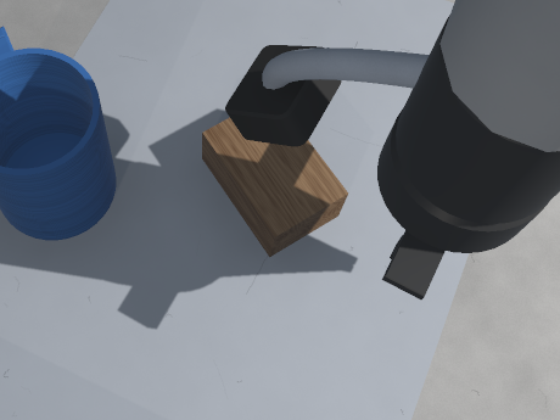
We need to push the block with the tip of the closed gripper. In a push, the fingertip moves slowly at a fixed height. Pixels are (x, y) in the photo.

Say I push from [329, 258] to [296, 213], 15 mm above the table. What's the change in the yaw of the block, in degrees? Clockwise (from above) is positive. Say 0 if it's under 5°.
0
